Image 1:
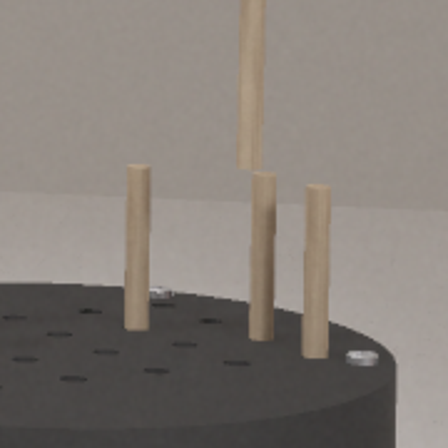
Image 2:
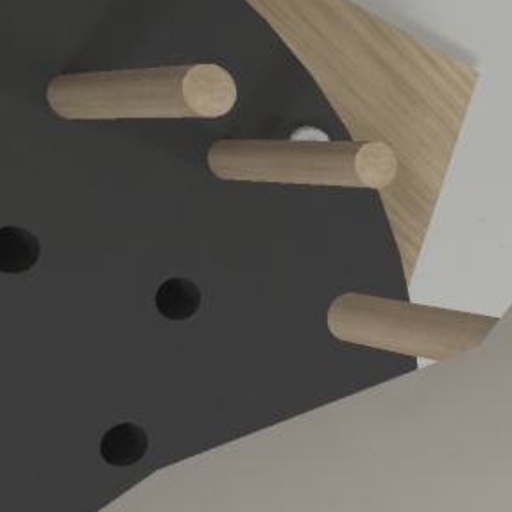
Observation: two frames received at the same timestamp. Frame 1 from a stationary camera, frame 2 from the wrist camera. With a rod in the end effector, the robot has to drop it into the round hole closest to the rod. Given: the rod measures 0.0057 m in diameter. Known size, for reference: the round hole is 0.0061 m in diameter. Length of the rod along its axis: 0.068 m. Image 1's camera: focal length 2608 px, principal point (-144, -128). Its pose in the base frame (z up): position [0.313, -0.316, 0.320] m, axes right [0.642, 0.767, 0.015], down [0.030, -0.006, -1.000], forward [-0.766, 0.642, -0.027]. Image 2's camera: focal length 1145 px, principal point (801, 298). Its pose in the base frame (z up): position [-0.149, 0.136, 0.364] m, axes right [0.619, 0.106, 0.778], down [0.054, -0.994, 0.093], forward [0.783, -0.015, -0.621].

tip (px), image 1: (249, 168)
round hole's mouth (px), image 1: (237, 363)
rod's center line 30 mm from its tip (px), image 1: (252, 34)
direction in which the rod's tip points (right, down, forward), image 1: [-0.02, 1.00, 0.03]
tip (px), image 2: (350, 316)
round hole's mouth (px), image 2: (178, 298)
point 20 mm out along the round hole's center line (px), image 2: (245, 313)
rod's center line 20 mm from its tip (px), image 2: (450, 336)
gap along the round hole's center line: 44 mm
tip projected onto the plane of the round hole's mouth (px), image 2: (185, 285)
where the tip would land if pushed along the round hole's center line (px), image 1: (245, 362)
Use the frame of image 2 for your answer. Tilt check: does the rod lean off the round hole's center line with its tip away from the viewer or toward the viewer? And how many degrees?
toward, 0.3 deg
